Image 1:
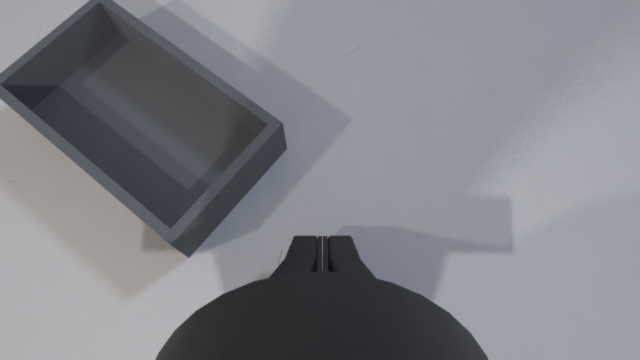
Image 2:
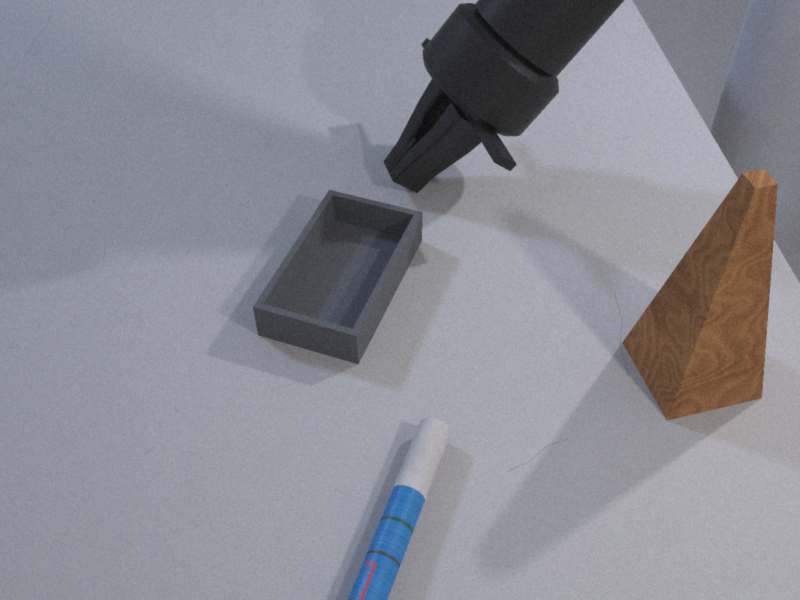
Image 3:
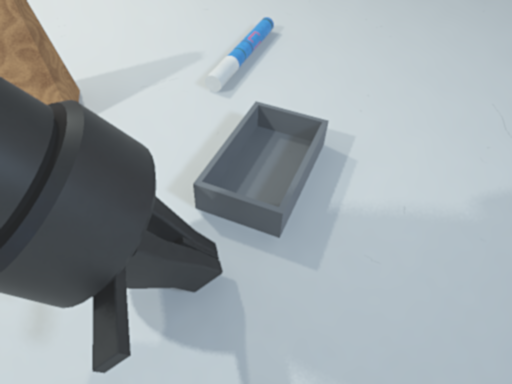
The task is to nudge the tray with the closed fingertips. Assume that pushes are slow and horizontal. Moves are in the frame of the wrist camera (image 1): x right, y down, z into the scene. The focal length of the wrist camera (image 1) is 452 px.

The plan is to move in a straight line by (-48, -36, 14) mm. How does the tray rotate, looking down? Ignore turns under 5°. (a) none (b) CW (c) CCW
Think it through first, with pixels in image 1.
The push goes from (322, 262) to (202, 165).
In image 1, it goes mostly left.
The center of mass is at (145, 122).
The push's line passes through the center of mass.
Pushing left, through the center of mass, slides it with almost no turn.
Answer: a
